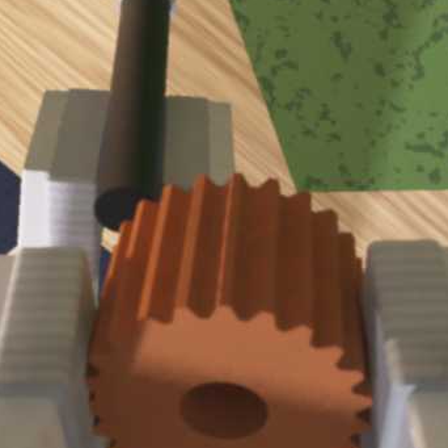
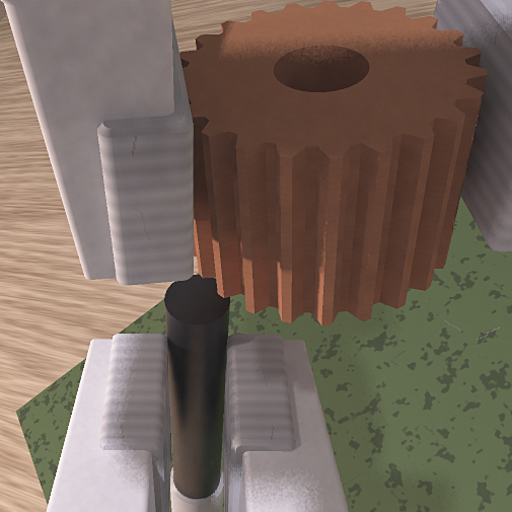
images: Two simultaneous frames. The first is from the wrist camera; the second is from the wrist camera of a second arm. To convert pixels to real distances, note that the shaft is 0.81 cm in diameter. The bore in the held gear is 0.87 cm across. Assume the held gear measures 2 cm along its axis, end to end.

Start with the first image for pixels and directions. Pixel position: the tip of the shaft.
(126, 211)

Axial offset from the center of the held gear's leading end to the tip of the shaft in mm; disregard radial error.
10 mm

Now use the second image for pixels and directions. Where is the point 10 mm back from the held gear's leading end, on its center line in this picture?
(317, 155)

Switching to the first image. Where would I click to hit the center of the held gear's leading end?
(236, 273)

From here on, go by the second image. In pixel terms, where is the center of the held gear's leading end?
(315, 229)

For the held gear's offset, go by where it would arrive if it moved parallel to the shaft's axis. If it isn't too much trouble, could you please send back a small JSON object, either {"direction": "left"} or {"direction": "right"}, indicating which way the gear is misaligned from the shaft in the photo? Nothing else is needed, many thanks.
{"direction": "right"}

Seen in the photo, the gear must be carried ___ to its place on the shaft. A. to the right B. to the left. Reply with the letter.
B

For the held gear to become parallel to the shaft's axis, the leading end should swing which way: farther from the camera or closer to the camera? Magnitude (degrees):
3.0 degrees farther

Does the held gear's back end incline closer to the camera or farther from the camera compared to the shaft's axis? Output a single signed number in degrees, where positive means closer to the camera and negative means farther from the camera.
-3.0

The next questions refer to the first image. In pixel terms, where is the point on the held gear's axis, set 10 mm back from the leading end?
(230, 337)

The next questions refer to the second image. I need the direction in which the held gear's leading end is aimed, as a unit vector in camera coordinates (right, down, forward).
[0.11, 0.70, 0.71]

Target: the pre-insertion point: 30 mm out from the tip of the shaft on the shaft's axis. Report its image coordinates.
(197, 84)

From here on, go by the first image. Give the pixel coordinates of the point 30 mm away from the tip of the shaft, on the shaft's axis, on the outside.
(106, 420)

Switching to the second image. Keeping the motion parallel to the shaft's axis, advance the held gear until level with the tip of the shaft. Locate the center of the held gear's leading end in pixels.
(304, 290)

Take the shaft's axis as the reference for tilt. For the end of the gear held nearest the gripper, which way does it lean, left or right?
left

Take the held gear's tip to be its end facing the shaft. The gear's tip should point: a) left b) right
a

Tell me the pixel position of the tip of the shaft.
(197, 299)

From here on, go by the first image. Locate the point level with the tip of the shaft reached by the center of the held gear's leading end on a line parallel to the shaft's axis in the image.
(234, 210)

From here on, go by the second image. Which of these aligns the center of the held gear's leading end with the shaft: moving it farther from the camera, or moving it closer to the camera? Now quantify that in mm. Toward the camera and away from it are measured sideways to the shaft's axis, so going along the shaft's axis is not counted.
3 mm closer

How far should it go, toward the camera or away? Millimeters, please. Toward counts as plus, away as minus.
+3 mm

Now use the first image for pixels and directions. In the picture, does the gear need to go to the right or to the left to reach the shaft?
It needs to go to the left.

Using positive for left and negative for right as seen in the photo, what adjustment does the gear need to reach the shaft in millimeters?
+13 mm

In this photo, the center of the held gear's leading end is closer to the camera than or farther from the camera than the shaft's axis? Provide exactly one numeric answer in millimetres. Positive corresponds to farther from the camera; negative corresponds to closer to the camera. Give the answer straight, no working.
-1

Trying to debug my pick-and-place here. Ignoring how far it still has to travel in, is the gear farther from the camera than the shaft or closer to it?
Closer

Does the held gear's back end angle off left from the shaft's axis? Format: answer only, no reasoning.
yes

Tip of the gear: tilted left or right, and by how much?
Right by 5.2°
